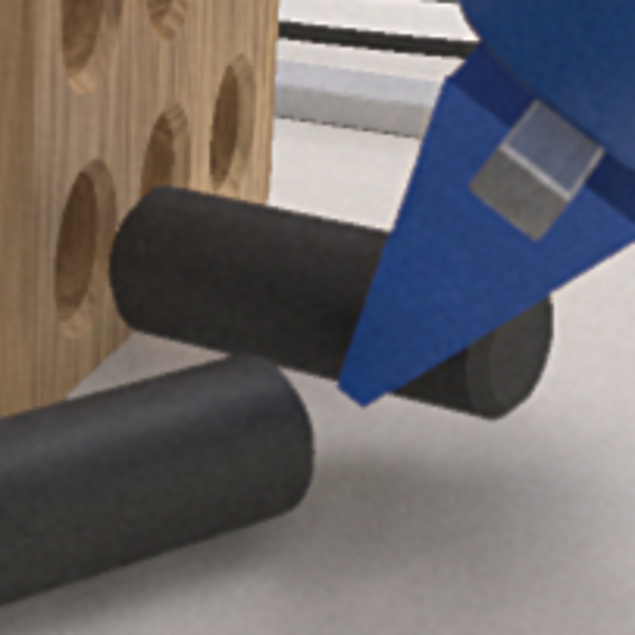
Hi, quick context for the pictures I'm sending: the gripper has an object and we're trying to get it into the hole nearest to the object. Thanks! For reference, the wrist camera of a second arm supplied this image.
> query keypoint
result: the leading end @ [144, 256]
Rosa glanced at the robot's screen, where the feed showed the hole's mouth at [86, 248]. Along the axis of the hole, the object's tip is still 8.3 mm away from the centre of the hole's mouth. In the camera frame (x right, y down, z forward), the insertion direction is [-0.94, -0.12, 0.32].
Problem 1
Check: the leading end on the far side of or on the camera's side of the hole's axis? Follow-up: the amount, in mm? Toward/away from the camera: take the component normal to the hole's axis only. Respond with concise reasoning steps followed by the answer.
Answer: Leading end at [144, 256], hole at [86, 248]
Gap along the axis ≈ 8.3 mm
Pushed straight in, it lands at [86, 248]
Its miss has a component of 0.3 px towards the camera
Scale that way ≈ 2.37 px/mm
Offset = 0.3 / 2.37 = 0.1 mm
Answer: 0.1 mm to the camera's side
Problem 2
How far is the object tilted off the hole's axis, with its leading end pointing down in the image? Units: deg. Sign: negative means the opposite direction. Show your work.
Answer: Leading end at [144, 256]
50 mm back along its center line: [474, 332]
If it were straight, that would be at [517, 306]
The difference has a component of 30.4 px down in the image
At about 8.04 px/mm, that's 30.4 / 8.04 = 3.8 mm
Its back end leans asin(3.8 / 50) = 4° that way, so its leading end points up in the image
Answer: -4
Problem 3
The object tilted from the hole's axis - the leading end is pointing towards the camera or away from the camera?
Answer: away
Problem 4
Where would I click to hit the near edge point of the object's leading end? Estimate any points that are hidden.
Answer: [110, 250]
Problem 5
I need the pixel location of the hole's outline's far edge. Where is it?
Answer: [109, 251]
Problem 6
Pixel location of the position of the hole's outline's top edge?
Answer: [96, 173]
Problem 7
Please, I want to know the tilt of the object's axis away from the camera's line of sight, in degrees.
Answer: 56
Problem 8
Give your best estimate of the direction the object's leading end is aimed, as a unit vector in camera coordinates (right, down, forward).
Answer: [-0.79, -0.17, 0.59]
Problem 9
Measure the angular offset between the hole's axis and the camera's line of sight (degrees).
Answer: 71
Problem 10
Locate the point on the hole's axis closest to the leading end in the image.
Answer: [145, 256]
